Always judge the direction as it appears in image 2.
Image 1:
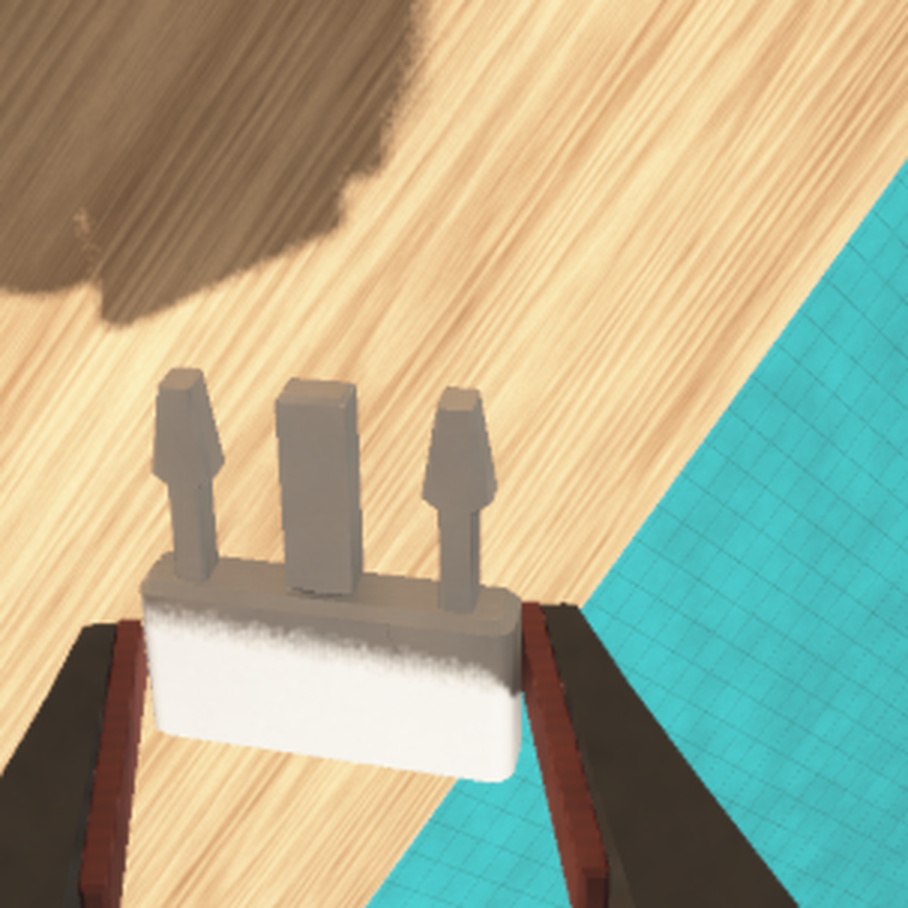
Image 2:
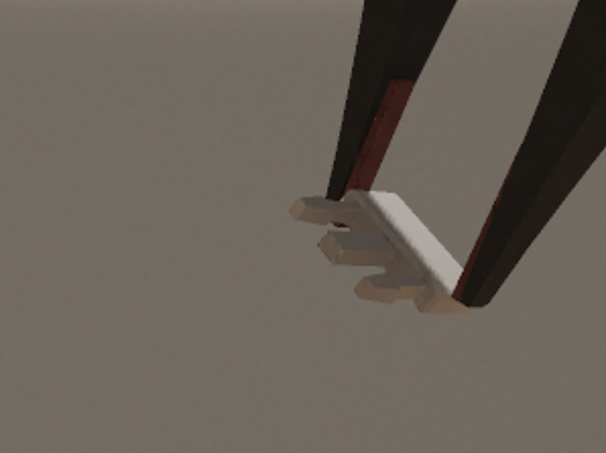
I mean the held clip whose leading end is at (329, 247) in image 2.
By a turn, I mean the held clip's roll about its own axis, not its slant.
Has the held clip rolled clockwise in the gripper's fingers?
yes
